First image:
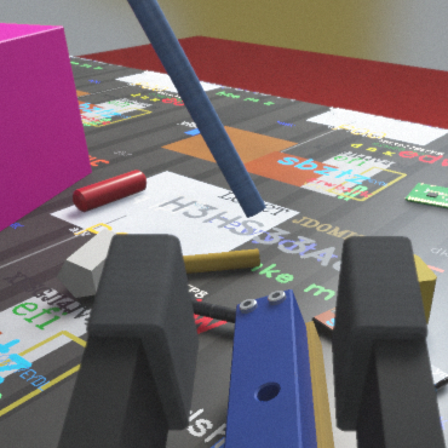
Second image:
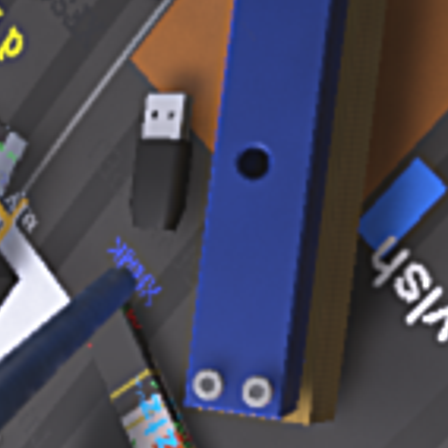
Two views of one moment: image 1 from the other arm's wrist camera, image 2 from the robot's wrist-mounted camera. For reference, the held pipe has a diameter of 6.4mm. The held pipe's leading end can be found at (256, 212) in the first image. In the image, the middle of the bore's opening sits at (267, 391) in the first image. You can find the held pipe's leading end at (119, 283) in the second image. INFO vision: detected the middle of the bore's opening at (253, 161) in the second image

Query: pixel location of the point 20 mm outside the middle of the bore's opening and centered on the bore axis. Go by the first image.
(242, 338)

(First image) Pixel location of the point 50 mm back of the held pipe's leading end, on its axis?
(160, 35)

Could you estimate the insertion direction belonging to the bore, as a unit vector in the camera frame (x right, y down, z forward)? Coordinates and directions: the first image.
[0.31, 0.77, 0.57]

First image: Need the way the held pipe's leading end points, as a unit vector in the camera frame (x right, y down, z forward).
[0.46, 0.80, 0.39]

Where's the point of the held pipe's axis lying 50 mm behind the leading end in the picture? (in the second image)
(43, 352)

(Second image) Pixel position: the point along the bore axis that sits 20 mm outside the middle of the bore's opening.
(229, 151)

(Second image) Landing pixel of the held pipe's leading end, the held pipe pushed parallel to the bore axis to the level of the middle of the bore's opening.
(187, 282)

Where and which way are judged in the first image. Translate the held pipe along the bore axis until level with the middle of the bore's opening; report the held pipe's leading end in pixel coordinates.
(300, 327)

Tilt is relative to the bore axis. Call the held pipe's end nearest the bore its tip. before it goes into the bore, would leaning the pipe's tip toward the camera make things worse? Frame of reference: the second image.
no

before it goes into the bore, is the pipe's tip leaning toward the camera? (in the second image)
no

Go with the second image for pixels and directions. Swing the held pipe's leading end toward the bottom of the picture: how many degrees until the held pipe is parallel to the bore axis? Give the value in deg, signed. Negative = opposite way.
9

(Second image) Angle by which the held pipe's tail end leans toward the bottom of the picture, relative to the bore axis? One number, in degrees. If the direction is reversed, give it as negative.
9

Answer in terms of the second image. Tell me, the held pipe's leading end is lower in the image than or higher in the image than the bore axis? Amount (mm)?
Lower, 28.2 mm

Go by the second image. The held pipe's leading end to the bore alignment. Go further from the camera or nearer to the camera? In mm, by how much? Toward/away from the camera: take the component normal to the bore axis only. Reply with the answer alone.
Nearer, 9.0 mm

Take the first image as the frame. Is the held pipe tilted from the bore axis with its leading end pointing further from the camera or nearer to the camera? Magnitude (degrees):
Nearer, 12 degrees

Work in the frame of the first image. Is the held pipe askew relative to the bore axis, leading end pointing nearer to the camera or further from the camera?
Nearer

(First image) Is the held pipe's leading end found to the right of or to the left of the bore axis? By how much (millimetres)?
Right, 17.0 mm

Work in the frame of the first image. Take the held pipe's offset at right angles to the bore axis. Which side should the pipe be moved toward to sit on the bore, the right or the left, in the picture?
left
